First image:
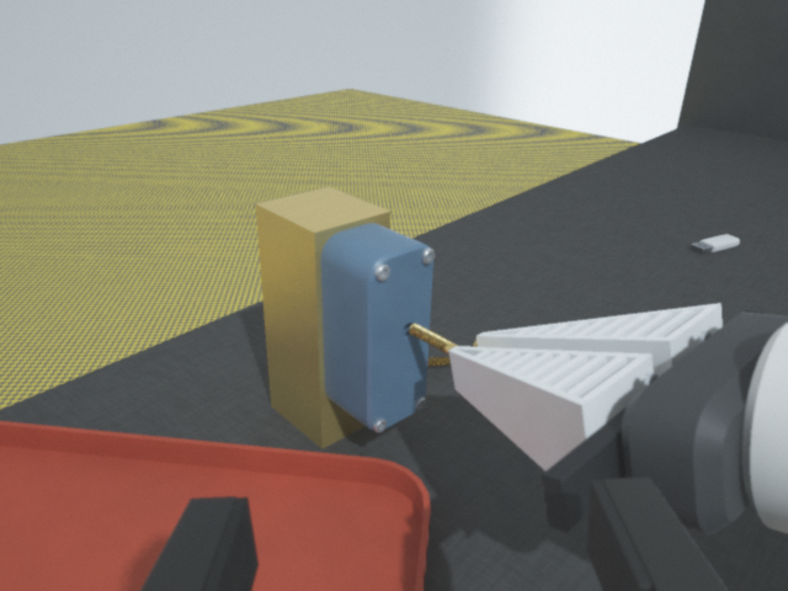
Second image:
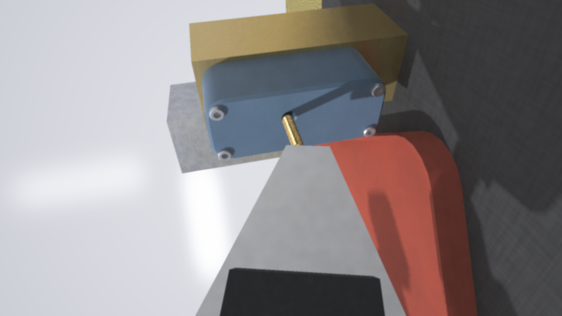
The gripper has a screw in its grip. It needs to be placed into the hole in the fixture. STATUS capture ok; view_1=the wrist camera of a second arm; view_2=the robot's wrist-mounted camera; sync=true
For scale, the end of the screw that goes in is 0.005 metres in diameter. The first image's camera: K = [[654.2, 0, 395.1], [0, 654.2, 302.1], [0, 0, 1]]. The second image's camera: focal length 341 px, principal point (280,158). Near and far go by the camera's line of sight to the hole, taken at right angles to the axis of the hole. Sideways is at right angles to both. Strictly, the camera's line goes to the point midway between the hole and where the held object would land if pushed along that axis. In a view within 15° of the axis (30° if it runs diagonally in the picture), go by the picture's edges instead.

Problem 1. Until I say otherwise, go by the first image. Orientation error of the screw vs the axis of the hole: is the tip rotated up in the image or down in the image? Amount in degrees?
Down, 1 deg
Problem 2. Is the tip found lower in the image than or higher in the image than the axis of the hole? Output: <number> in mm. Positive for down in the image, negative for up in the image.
-1.5
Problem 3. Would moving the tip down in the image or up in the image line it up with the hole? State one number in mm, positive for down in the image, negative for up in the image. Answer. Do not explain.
1.5
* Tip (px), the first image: (413,328)
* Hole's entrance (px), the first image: (408,330)
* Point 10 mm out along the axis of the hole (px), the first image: (425,340)
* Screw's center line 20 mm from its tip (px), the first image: (449,348)
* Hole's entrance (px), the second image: (289,117)
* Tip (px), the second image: (287,119)
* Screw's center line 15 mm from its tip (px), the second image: (295,140)
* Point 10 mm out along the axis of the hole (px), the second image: (294,131)
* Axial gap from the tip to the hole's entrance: 1.9 mm
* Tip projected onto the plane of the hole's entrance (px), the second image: (286,116)
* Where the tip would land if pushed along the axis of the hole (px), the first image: (409,327)
